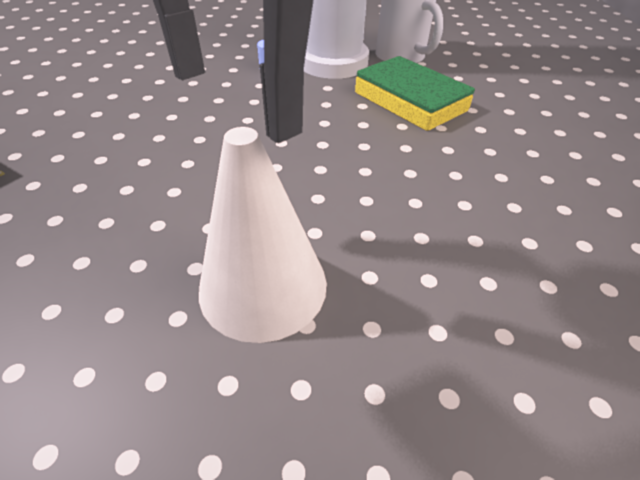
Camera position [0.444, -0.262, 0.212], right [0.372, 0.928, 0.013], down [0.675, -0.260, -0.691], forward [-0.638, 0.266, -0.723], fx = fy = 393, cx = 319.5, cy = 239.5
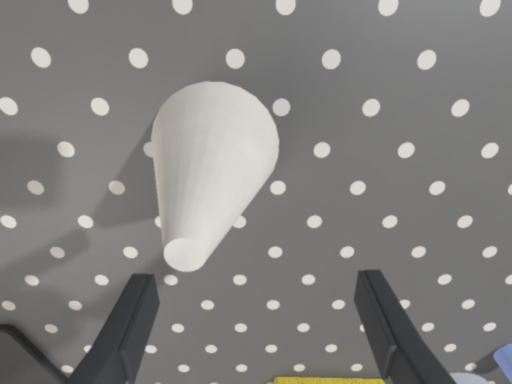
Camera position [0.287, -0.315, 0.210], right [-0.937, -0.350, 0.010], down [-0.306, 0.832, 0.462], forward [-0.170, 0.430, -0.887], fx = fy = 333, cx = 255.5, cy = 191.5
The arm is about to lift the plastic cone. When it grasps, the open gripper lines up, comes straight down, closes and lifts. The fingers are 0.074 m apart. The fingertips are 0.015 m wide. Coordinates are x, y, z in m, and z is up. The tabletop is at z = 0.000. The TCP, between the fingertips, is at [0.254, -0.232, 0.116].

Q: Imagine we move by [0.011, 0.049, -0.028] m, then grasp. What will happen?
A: The fingers miss it, and close on air.

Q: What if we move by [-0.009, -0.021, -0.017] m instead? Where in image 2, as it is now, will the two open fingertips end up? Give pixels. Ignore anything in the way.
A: [202, 226] and [387, 223]

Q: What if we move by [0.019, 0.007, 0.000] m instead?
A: [102, 288] and [300, 285]

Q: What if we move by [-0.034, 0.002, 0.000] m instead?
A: [241, 313] and [429, 310]

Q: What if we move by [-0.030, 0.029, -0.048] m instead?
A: [221, 277] and [355, 274]

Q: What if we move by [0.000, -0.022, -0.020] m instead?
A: [182, 212] and [367, 209]

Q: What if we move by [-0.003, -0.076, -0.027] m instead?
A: [234, 81] and [445, 78]
